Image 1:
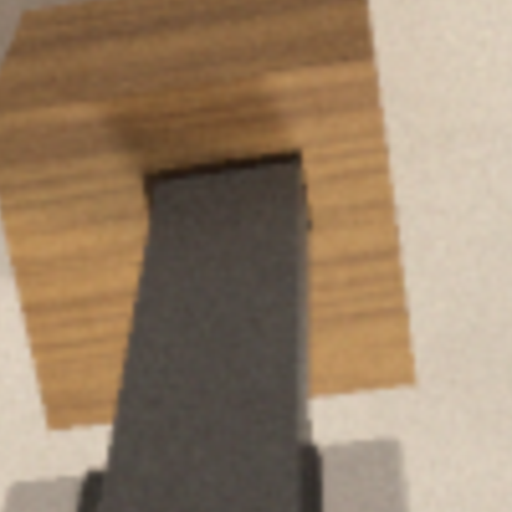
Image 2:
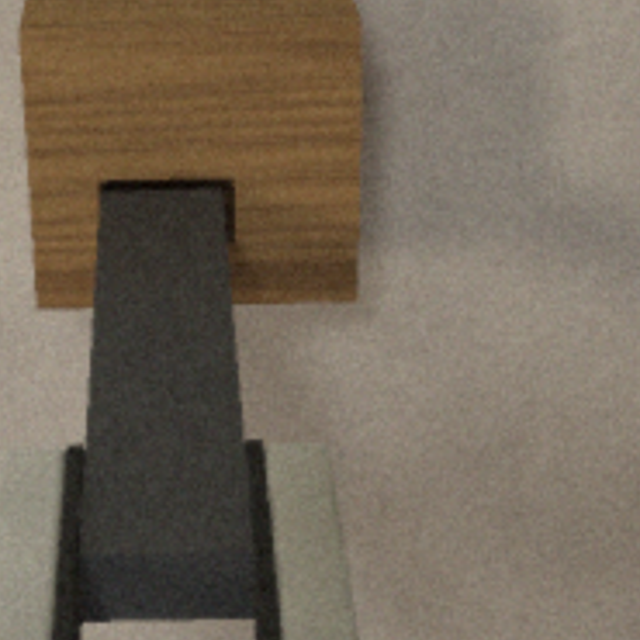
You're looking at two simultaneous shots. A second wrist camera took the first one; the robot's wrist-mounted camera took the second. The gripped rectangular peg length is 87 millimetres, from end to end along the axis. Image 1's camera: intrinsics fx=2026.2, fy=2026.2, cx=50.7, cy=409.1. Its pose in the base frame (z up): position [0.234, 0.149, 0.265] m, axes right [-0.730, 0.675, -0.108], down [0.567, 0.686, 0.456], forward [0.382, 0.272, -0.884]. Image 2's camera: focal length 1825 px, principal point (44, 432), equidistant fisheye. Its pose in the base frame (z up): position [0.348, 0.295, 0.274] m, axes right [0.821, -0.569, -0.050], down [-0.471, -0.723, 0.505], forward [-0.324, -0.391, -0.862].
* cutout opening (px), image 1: (226, 201)
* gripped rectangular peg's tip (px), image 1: (232, 204)
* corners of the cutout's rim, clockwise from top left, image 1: (140, 172), (300, 148), (312, 229), (154, 251)
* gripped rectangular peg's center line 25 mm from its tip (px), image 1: (225, 290)
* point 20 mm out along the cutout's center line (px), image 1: (220, 269)
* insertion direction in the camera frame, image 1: [0.11, -0.46, 0.88]
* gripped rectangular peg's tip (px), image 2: (161, 216)
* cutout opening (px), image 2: (167, 212)
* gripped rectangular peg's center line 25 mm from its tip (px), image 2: (163, 298)
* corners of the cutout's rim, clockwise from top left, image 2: (97, 181), (234, 177), (235, 243), (101, 247)
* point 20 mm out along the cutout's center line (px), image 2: (168, 274)
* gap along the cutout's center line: 1.4 mm
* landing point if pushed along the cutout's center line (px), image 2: (161, 212)
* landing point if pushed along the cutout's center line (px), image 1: (233, 199)
